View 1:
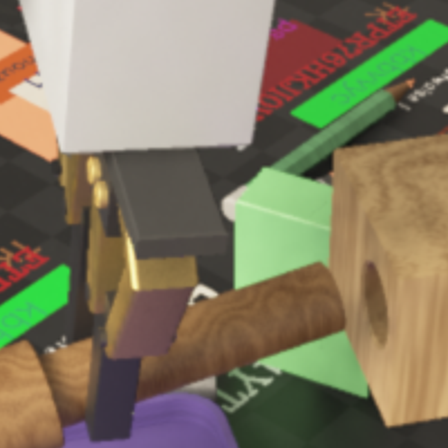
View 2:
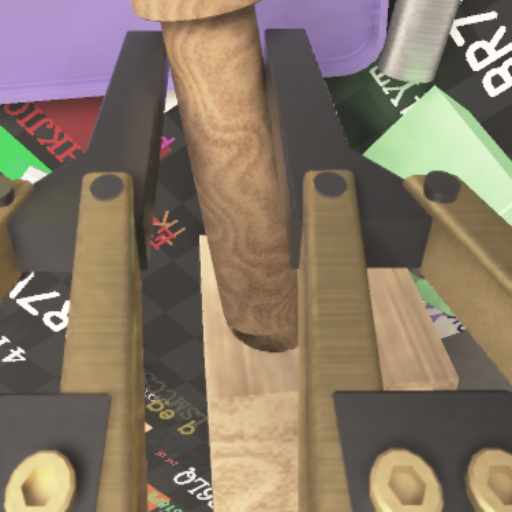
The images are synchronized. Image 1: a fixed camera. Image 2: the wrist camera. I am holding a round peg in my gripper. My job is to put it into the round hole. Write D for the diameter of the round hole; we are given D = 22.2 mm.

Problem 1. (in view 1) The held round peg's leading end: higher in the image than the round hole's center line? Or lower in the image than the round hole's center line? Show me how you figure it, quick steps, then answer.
Tip at (329, 296), round hole at (374, 304)
Gap along the axis ≈ 13.5 mm
Pushed straight in, it lands at (380, 288)
Its miss has a component of 15.0 px toward the top of the picture
Scale that way ≈ 3.86 px/mm
Offset = 15.0 / 3.86 = 3.9 mm
Answer: higher
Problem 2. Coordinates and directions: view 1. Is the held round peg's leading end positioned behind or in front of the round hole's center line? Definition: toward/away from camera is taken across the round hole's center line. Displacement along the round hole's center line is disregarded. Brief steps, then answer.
View 1: tip at (329, 296), round hole at (374, 304)
View 2: tip at (261, 301), round hole at (270, 310)
Let g be the gap along the axis, d the offset away from view 1's camera, and s the offset downward in view 1
s ≈ -3.9 mm
In view 1 it looks 10.8 mm out along the axis: 0.96 g + 0.26 d = 10.8
In view 2 it looks -2.1 mm across the axis (right is positive): 0.62 d - 0.78 s = -2.1
Solving: g = 13.5 mm, d = -8.3 mm
Answer: in front
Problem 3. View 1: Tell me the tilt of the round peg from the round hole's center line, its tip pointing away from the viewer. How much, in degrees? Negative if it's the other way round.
3
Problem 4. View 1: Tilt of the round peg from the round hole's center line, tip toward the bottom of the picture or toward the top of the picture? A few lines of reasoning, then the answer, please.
Tip at (329, 296)
50 mm back along its center line: (147, 359)
If it were straight, that would be at (138, 326)
The difference has a component of 34.0 px toward the bottom of the picture
At about 4.0 px/mm, that's 34.0 / 4.0 = 8.5 mm
Its tail end leans asin(8.5 / 50) = 10° that way, so its tip points toward the top of the picture
Answer: up
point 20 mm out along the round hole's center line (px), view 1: (300, 316)
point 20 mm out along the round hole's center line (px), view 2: (271, 253)
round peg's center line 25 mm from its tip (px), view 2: (245, 215)
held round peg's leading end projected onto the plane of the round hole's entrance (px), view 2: (261, 340)
